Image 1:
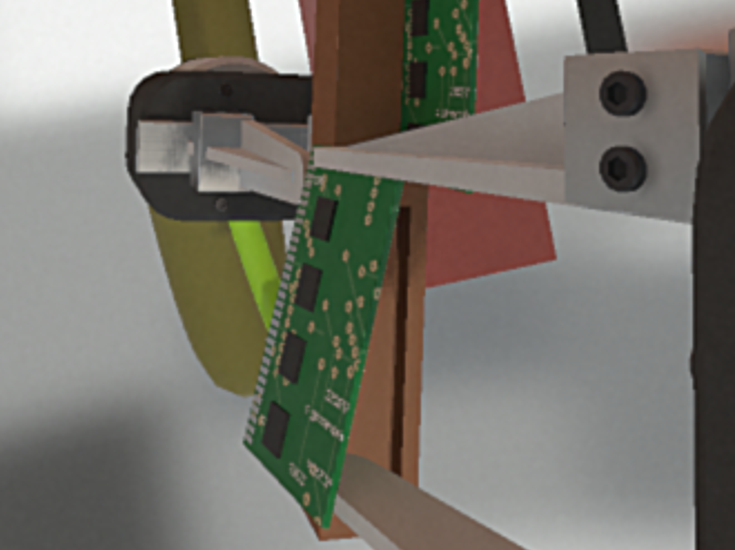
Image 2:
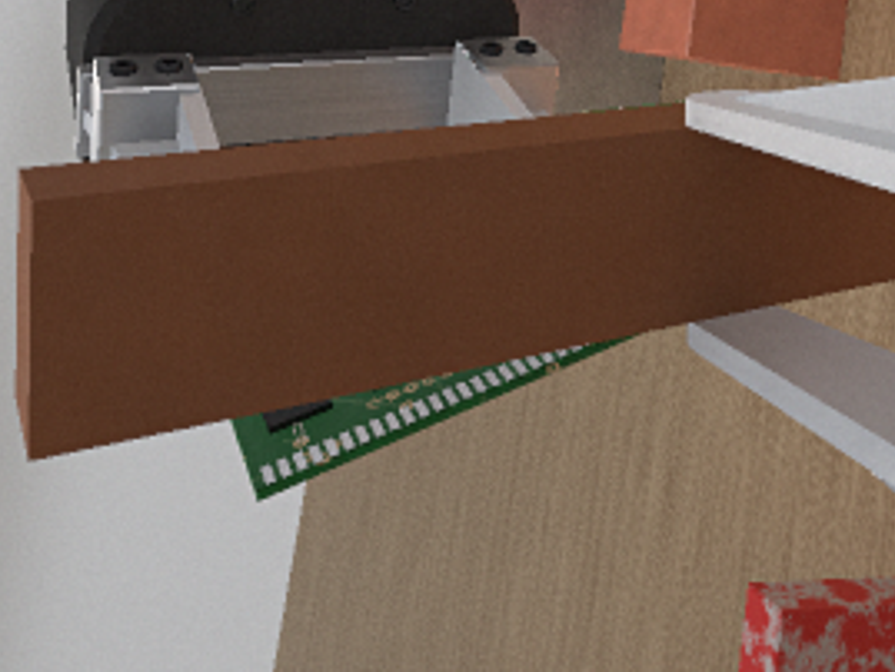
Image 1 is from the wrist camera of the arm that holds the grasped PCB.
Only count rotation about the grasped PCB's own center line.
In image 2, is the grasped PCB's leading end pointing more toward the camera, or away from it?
toward
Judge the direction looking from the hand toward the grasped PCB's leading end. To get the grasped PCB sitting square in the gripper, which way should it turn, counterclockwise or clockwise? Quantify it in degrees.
counterclockwise, 14°
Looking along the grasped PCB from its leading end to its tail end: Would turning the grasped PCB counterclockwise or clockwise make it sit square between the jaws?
clockwise
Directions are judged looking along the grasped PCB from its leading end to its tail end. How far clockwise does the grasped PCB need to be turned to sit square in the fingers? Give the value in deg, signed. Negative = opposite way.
14
